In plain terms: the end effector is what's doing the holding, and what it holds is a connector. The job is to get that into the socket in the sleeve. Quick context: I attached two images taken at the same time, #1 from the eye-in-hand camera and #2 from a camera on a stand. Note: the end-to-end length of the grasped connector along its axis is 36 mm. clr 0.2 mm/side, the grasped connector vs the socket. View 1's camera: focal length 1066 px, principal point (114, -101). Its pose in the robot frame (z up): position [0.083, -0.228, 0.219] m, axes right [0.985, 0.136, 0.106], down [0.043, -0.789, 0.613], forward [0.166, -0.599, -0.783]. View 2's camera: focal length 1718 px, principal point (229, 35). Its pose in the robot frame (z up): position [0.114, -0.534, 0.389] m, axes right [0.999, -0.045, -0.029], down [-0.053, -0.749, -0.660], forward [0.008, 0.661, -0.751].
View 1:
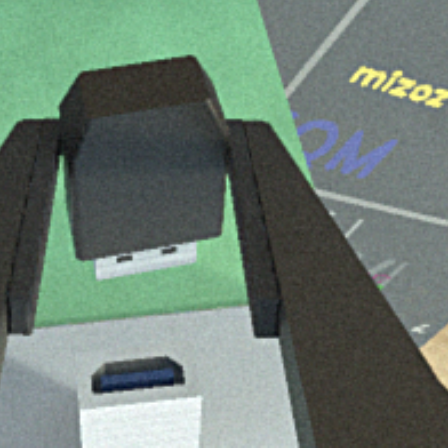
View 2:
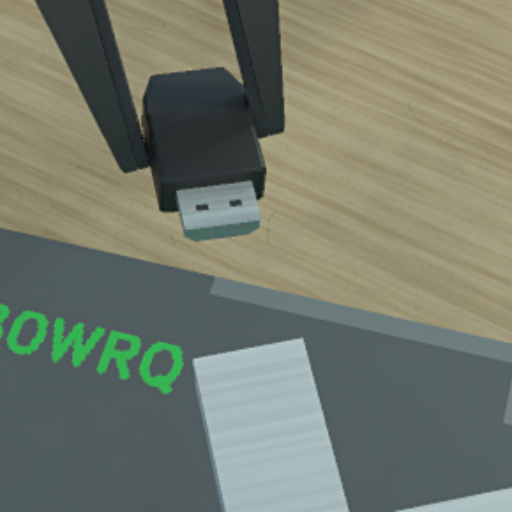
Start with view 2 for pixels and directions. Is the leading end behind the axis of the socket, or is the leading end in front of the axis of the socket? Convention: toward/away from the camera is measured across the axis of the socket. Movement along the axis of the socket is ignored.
behind

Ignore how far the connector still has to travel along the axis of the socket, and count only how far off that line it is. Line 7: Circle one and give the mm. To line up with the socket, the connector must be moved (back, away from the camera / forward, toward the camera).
Forward, toward the camera, 2 mm

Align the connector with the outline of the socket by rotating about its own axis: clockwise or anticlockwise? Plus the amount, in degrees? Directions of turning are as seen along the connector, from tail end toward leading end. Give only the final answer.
5° clockwise

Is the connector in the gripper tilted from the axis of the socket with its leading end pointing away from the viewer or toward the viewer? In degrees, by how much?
0°

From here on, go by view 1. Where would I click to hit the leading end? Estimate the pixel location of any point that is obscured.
(143, 258)

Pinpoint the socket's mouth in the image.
(137, 374)

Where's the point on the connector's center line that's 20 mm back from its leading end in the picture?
(143, 168)

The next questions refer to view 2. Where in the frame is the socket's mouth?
(248, 362)

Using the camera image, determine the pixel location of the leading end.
(222, 231)

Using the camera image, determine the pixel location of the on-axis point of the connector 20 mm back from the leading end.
(202, 145)

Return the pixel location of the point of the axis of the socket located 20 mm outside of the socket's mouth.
(225, 265)

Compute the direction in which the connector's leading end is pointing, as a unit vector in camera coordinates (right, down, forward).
[0.20, 0.73, -0.65]

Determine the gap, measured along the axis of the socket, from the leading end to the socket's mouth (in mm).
28

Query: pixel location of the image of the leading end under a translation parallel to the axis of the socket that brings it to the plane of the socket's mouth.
(255, 366)

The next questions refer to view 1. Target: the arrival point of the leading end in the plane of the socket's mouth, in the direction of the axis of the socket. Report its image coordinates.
(143, 363)

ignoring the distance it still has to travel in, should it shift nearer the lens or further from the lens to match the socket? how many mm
nearer the lens, 2 mm
